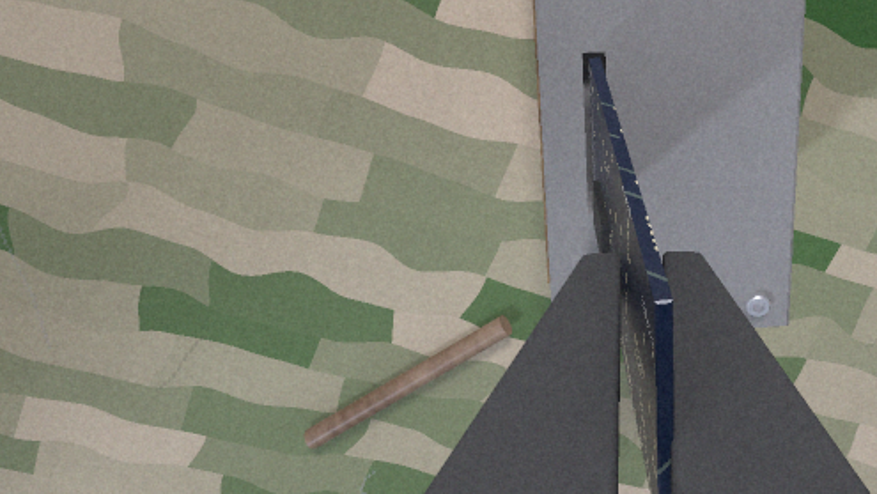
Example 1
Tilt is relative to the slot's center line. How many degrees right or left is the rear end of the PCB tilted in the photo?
4° right.
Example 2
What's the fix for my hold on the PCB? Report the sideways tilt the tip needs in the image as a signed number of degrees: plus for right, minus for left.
4°
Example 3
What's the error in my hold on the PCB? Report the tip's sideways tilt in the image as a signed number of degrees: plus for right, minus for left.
-4°
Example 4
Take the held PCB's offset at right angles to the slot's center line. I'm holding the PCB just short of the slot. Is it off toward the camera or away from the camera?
It's off toward the camera.
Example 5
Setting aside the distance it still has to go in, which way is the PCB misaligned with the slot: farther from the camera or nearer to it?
Nearer
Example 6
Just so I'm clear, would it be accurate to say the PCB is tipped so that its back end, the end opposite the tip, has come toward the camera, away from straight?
Yes
